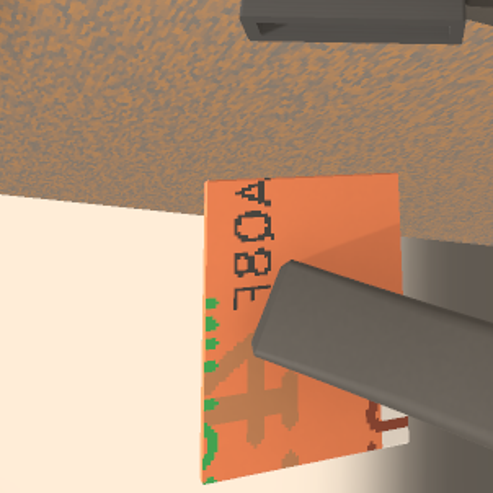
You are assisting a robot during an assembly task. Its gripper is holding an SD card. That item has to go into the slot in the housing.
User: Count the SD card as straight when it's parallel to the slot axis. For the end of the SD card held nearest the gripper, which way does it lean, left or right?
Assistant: right
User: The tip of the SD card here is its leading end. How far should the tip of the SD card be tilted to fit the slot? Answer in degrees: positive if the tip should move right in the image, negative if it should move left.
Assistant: +5°
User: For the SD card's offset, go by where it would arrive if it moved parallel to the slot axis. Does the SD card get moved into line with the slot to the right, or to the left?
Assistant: right
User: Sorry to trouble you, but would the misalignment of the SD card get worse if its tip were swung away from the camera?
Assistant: No
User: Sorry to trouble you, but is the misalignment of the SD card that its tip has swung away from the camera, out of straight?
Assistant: No
